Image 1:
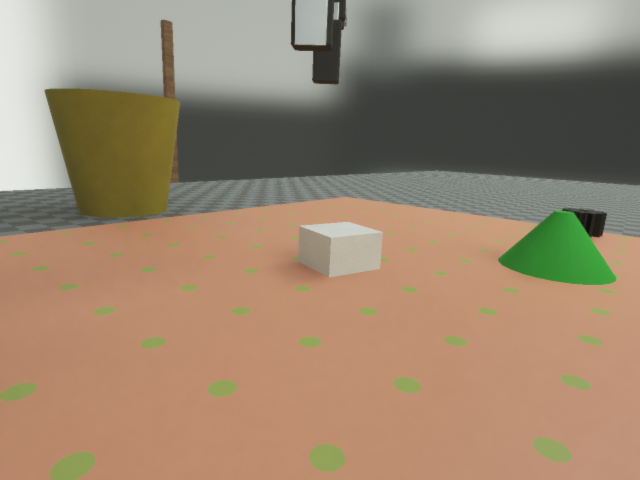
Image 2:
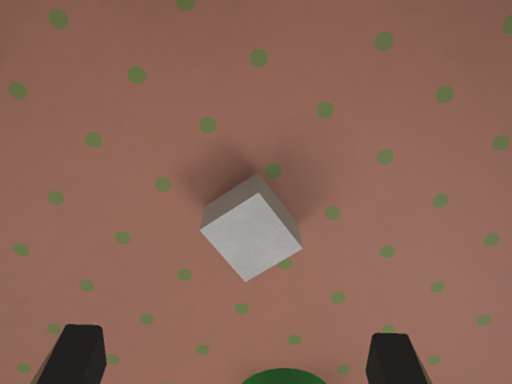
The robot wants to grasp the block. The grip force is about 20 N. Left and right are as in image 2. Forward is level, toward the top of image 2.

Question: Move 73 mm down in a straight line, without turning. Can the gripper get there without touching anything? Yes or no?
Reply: Yes
